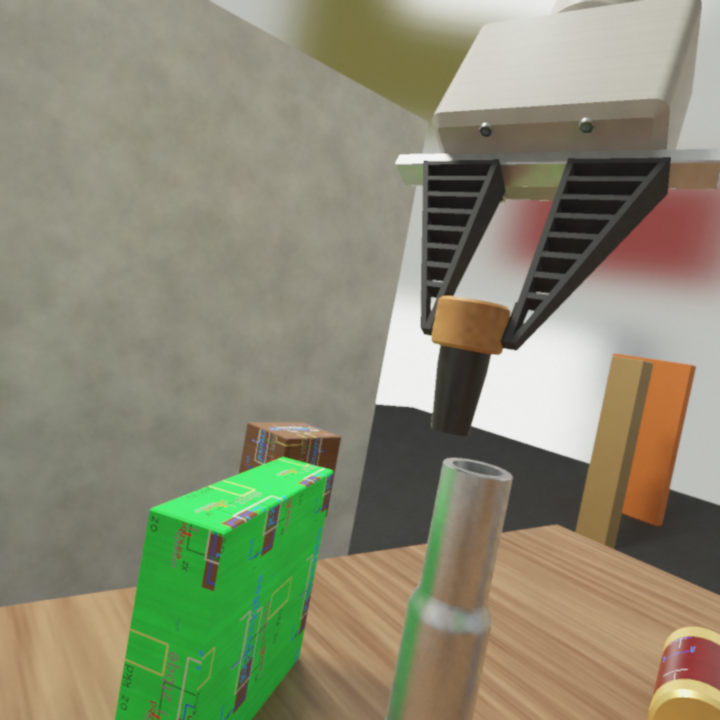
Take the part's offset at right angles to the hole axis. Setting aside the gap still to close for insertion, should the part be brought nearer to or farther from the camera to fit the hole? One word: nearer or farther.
farther
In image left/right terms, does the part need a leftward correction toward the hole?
No
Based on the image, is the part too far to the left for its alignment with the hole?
Yes
